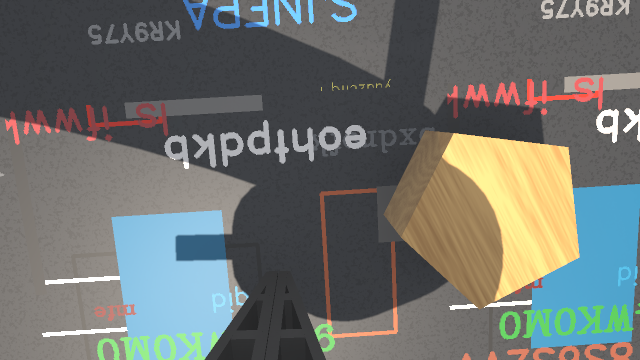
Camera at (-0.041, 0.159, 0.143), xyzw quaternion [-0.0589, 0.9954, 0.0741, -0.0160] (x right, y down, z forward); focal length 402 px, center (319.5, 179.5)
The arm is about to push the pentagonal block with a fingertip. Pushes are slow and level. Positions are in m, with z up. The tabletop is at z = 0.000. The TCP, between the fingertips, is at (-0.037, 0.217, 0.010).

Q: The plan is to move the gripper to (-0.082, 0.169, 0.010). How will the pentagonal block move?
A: It slides, and turns clockwise by about 30° (seen from above).

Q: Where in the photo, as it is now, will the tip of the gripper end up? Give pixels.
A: (429, 166)
